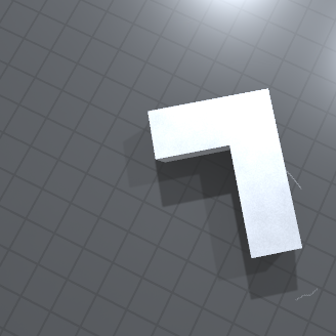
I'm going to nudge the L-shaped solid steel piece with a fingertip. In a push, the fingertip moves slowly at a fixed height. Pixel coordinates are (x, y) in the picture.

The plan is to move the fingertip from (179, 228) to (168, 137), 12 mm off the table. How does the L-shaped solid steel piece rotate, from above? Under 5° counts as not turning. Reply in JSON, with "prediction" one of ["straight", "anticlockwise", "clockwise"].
{"prediction": "clockwise"}

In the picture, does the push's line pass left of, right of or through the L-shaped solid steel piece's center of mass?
Left of it

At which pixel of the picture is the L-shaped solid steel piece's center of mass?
(237, 158)

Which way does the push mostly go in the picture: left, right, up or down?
up
